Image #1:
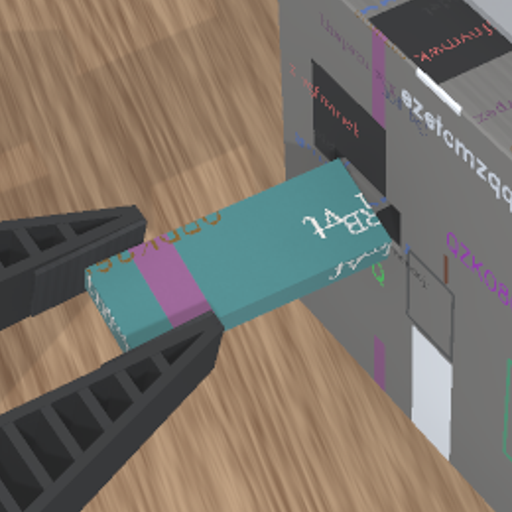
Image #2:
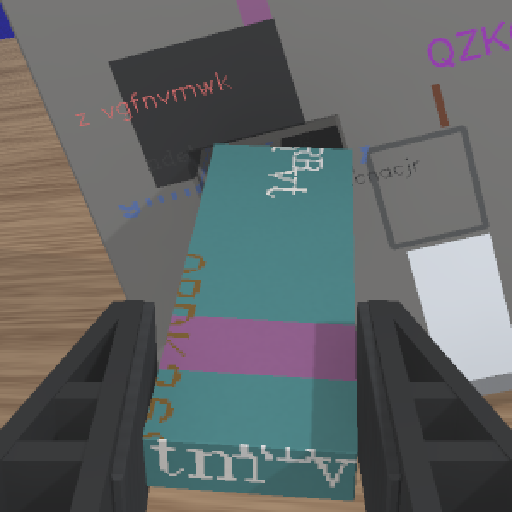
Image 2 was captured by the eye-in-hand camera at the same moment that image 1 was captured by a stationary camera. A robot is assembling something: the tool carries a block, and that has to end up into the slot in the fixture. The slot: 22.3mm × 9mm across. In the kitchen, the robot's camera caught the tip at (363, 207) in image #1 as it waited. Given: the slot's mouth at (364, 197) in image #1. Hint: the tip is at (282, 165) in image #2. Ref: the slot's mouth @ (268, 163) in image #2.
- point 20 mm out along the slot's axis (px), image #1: (274, 240)
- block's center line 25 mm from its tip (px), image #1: (245, 260)
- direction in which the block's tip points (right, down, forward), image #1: [0.88, -0.41, 0.25]
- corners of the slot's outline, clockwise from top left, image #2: (187, 154), (334, 118), (350, 171), (206, 205)
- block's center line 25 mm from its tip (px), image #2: (270, 276)
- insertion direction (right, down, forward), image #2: [0.04, -0.39, 0.92]
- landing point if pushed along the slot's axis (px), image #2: (282, 159)
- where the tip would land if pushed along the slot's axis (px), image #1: (371, 204)
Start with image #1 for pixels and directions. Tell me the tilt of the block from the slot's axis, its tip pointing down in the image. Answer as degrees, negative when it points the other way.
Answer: 1
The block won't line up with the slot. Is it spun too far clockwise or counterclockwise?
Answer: It's spun 16° too far clockwise.
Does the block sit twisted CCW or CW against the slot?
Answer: It sits twisted 16° CW.
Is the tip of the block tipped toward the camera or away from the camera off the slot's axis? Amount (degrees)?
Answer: 4° toward
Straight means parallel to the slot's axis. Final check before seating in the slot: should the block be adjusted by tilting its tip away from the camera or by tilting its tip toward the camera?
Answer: It should be adjusted by tilting its tip 4° away from the camera.
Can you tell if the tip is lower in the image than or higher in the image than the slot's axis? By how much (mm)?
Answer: 1.6 mm lower
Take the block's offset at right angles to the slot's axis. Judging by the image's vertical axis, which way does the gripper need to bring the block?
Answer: Up
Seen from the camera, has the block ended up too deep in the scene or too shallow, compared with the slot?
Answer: Too shallow
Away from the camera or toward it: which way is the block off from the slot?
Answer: toward
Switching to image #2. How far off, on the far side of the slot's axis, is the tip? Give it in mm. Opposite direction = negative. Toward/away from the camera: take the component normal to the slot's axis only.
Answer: -0.6
